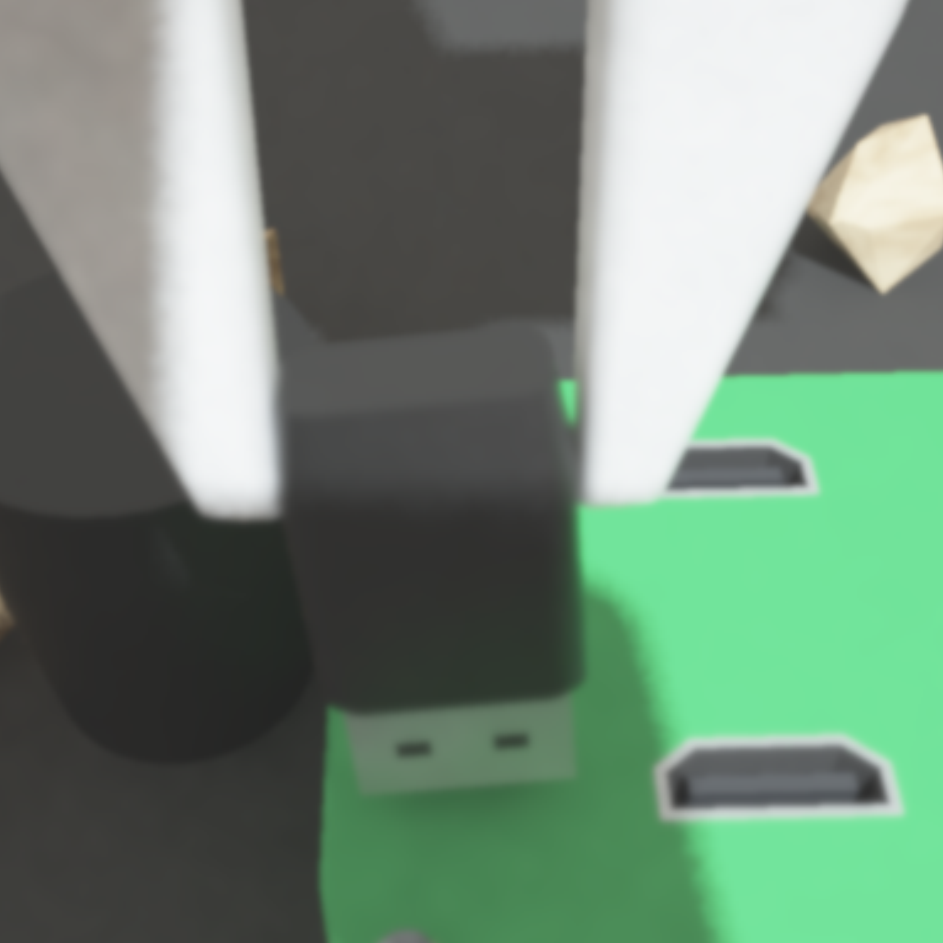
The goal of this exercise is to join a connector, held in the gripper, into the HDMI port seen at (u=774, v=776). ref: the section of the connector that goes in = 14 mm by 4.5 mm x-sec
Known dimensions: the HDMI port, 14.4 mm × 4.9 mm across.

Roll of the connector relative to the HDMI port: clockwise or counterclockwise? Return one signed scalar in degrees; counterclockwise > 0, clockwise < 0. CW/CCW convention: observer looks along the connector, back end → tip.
1
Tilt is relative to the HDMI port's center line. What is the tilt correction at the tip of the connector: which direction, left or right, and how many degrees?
Left, 6°
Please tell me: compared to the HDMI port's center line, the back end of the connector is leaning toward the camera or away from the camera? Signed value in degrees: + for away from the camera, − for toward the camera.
6
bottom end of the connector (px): x=467, y=762
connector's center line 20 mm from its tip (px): x=436, y=534
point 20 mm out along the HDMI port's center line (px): x=826, y=580
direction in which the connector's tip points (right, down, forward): [0.10, 0.76, 0.65]
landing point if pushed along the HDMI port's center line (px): x=467, y=778
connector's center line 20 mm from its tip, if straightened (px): x=465, y=561
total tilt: 8°
